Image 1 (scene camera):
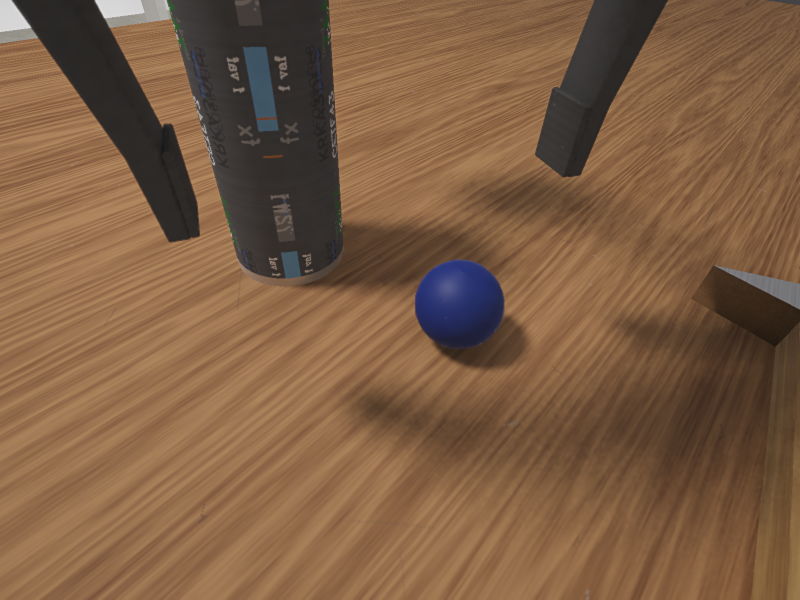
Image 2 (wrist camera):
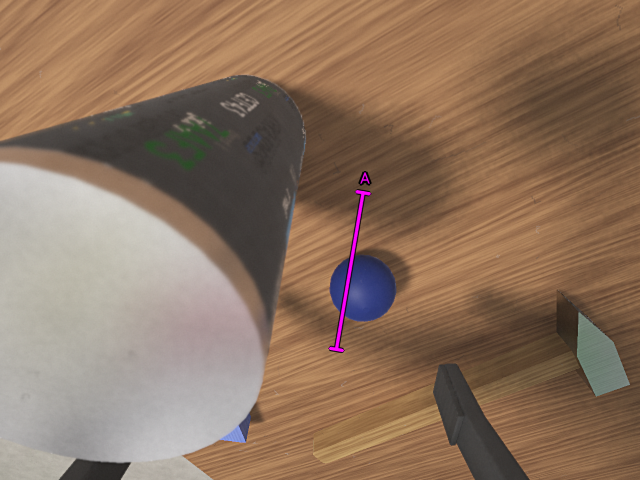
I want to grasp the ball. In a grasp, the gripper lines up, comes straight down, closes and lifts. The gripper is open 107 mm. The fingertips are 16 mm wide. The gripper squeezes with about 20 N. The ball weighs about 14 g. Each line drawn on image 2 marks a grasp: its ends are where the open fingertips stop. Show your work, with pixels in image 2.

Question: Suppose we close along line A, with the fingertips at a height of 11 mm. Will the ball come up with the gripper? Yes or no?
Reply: Open fingertips: (336, 349) and (363, 192)
Way in: clear.
The fingers overlap it by 25 mm from their tips.
Width at the pads: 35 mm
Once gripped, the pads press on it head-on.
Weight: about 14 g
Center of mass: (362, 287), 7 mm horizontally from the middle of where it's gripped
The pads can hold that.
Answer: Yes
